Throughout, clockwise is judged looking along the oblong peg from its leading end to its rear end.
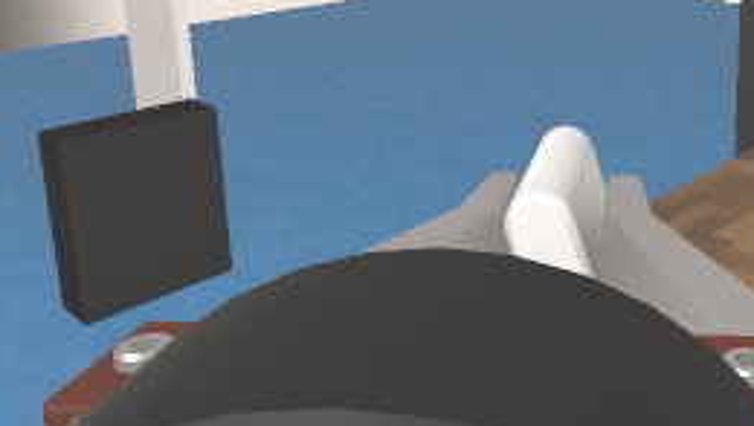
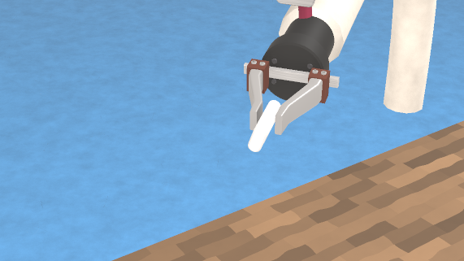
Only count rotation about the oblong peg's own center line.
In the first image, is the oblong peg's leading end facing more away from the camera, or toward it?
away

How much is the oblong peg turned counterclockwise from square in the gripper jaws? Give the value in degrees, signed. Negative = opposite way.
-18

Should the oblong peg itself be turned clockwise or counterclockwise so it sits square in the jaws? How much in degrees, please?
counterclockwise, 18°
